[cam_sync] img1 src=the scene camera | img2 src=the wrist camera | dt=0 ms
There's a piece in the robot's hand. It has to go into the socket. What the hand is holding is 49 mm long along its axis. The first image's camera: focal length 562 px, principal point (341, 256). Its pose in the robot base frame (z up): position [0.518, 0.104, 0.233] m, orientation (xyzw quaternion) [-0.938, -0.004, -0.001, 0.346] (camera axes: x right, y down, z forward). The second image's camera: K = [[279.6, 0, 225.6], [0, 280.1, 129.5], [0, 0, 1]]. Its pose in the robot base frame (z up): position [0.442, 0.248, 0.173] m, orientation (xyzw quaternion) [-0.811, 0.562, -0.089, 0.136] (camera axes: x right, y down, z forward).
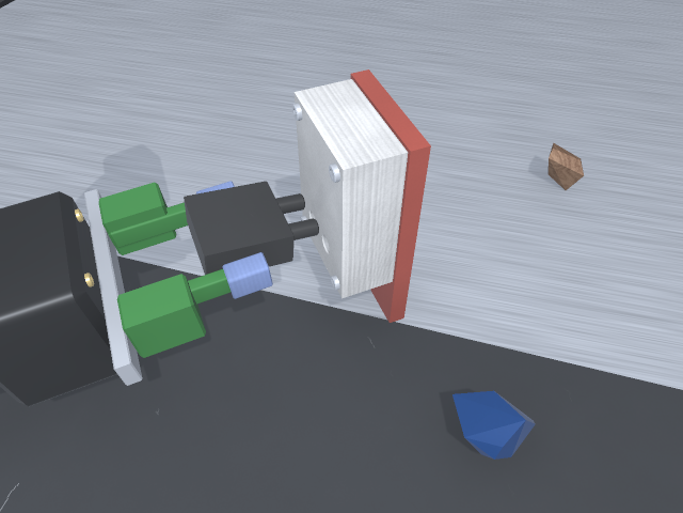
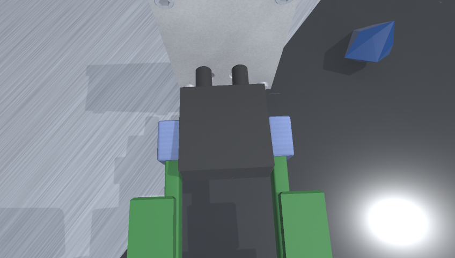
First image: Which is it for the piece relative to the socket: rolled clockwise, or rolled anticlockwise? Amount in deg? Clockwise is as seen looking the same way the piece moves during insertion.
0 deg
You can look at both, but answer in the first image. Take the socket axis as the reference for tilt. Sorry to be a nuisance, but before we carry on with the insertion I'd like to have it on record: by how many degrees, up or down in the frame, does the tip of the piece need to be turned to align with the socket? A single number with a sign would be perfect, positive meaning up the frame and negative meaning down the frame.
+4°
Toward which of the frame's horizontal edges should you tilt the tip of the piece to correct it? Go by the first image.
Toward the top edge
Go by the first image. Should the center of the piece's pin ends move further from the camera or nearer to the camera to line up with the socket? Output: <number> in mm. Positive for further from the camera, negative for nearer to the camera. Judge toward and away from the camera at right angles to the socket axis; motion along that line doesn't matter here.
9.2
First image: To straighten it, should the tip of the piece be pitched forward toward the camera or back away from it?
The tip should be pitched forward toward the camera.
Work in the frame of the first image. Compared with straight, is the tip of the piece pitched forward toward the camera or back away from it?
The tip is pitched back away from the camera.
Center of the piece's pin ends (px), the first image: (309, 213)
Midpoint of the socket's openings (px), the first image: (319, 231)
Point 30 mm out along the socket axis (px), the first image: (254, 250)
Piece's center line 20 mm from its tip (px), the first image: (264, 223)
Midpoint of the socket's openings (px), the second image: (222, 75)
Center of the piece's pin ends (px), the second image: (221, 69)
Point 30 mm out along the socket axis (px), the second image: (224, 132)
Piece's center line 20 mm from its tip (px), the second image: (223, 107)
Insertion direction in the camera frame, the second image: [-0.04, -0.95, 0.32]
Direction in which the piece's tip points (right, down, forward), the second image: [-0.05, -0.91, 0.42]
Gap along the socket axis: 4.0 mm
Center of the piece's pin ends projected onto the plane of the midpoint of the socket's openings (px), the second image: (221, 61)
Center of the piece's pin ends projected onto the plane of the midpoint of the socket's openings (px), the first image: (318, 211)
